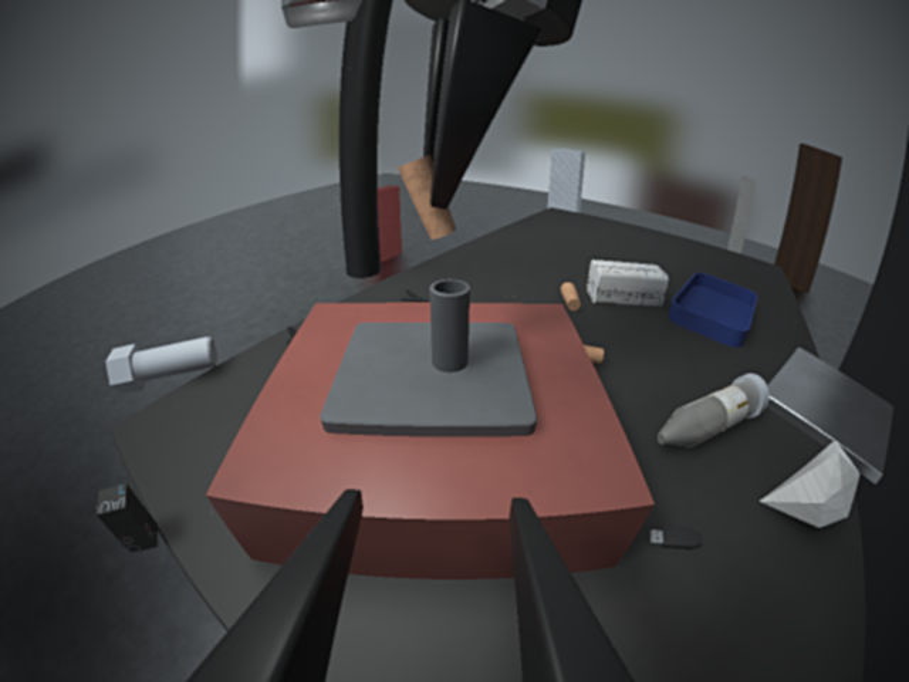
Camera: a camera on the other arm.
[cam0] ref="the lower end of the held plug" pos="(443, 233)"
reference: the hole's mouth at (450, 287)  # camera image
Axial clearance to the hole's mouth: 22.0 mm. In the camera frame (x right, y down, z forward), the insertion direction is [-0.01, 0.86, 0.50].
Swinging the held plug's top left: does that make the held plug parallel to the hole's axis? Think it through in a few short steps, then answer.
Leading end at (443, 233)
30 mm back along its center line: (420, 177)
If it were straight, that would be at (443, 173)
The difference has a component of 23.1 px left
At about 2.12 px/mm, that's 23.1 / 2.12 = 10.9 mm
Its top leans asin(10.9 / 30) = 21° that way, so its leading end points right
Final answer: no

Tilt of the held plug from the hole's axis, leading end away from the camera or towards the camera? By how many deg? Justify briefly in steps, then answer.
If it were straight, the held plug would be seen about 74° from end-on
It's seen about 79° from end-on
Its top leans 79 - 74 = 5° away from the camera, so its leading end points towards the camera
Final answer: towards, 5°

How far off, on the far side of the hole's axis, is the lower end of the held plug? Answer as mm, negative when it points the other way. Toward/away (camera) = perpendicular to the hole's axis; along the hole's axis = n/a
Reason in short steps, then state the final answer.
Leading end at (443, 233), hole at (450, 287)
Gap along the axis ≈ 22.0 mm
Pushed straight in, it lands at (443, 274)
Its miss has a component of 12.3 px away from the camera
Scale that way ≈ 0.79 px/mm
Offset = 12.3 / 0.79 = 15.6 mm
Final answer: 15.6
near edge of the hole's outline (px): (450, 293)
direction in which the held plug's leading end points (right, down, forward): [0.35, 0.84, 0.42]
